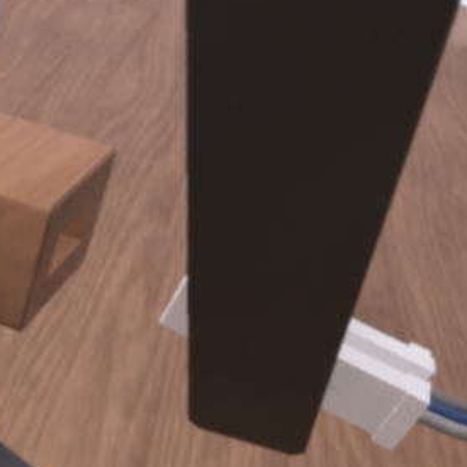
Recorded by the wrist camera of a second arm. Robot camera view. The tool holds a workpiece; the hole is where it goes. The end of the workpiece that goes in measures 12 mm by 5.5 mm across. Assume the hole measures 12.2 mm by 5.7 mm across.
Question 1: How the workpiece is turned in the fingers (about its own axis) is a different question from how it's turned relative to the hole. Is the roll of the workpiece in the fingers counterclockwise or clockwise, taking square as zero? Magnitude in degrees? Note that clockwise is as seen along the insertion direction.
clockwise, 28 degrees
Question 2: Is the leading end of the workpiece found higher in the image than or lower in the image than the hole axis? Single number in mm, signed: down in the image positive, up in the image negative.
1
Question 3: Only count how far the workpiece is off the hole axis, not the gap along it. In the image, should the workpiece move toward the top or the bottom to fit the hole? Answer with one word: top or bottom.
top
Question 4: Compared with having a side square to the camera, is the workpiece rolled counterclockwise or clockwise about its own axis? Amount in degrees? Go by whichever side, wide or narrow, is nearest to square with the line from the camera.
counterclockwise, 21 degrees
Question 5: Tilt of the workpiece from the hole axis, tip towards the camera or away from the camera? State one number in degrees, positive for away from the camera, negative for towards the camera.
-4
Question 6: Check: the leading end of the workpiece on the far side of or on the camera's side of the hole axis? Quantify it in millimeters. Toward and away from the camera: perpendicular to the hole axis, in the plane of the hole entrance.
camera's side, 4 mm
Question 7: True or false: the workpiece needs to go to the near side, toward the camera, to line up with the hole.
False
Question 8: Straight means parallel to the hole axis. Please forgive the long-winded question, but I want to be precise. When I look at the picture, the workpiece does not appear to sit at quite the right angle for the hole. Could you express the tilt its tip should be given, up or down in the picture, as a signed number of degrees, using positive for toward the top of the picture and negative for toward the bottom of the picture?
-8°
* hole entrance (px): (71, 238)
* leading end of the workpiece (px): (182, 283)
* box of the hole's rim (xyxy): [47, 199, 93, 278]
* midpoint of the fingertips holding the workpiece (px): (272, 364)
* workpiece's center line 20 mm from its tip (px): (364, 375)
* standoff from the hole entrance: 14 mm
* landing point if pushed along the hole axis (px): (61, 240)
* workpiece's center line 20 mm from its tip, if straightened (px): (379, 352)
